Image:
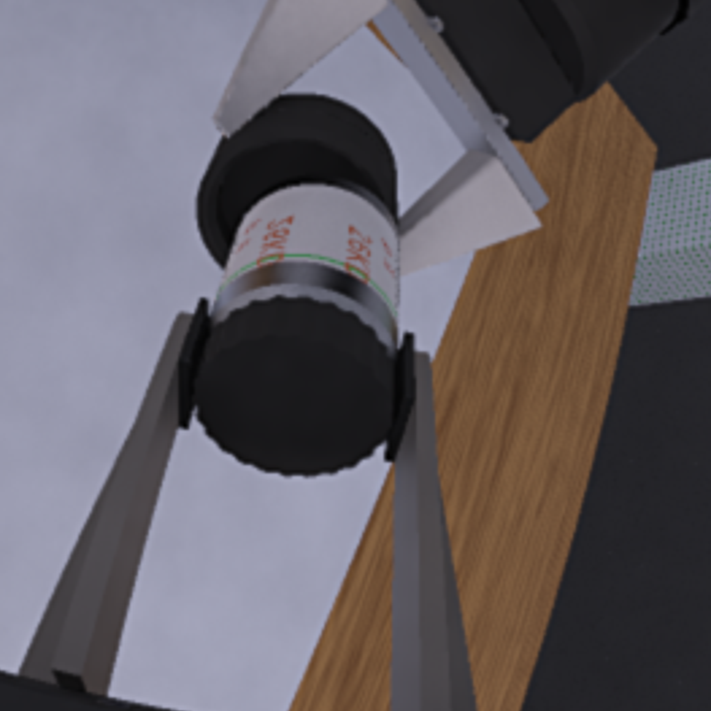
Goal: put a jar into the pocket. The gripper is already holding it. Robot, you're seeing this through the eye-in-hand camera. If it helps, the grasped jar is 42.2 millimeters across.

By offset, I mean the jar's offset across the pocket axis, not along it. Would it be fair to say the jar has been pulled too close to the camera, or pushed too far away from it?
pushed

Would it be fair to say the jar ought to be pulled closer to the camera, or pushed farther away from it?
pulled

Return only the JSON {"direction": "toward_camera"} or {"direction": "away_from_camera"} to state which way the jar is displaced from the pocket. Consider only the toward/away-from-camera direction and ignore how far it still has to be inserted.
{"direction": "away_from_camera"}

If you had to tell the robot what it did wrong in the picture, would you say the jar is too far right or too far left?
I'd say it's too far right.
